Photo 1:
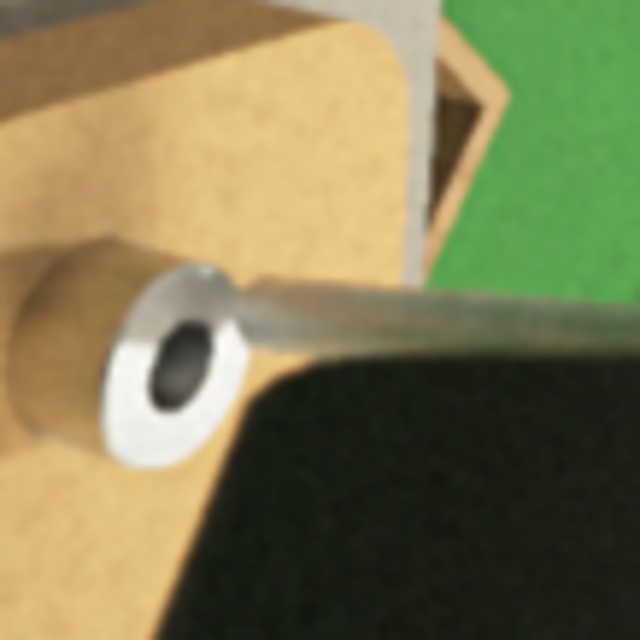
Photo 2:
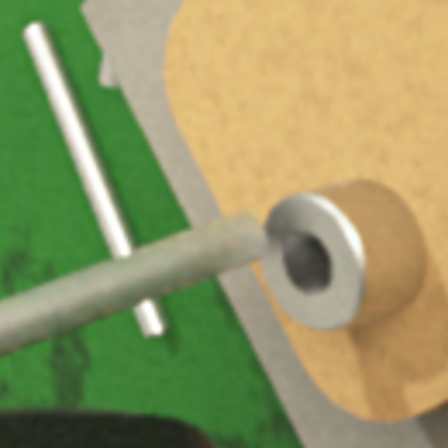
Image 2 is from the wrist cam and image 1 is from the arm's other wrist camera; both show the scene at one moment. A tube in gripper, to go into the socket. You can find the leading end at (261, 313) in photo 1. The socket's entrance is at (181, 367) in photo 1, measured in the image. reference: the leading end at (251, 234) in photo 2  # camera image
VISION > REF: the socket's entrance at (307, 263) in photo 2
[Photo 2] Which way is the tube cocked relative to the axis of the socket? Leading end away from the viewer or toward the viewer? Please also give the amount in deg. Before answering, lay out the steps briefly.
If it were straight, the tube would be seen about 52° from end-on
It's seen about 62° from end-on
Its tail end leans 62 - 52 = 10° away from the viewer, so its leading end points toward the viewer
So: 10 deg toward
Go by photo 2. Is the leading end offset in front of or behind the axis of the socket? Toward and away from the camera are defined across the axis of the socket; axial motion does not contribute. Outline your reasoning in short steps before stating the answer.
Photo 2: leading end at (251, 234), socket at (307, 263)
Photo 1: leading end at (261, 313), socket at (181, 367)
Let g be the gap along the axis, d the offset away from photo 2's camera, and s the offset downward in photo 2
s ≈ -4.8 mm
In photo 2 it looks 4.7 mm out along the axis: 0.77 g + 0.64 d + 0.01 s = 4.7
In photo 1 it looks -5.6 mm across the axis (down is positive): -0.97 d + 0.24 s = -5.6
Solving: g = 2.4 mm, d = 4.6 mm
So: Behind
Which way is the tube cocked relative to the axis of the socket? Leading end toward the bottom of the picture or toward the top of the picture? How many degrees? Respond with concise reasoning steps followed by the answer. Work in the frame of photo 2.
Leading end at (251, 234)
20 mm back along its center line: (97, 292)
If it were straight, that would be at (104, 271)
The difference has a component of 18.5 px toward the bottom of the picture
At about 8.75 px/mm, that's 18.5 / 8.75 = 2.1 mm
Its tail end leans asin(2.1 / 20) = 6° that way, so its leading end points toward the top of the picture
So: 6 deg up
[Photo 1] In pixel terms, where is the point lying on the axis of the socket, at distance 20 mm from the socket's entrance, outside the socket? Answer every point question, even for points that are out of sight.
(411, 434)
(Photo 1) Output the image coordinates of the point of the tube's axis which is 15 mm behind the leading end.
(422, 327)
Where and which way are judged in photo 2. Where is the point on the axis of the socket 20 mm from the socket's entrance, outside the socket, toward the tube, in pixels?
(157, 302)
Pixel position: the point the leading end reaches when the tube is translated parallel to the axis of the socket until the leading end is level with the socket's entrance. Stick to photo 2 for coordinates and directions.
(268, 230)
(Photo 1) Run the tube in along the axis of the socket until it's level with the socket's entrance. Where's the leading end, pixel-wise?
(235, 305)
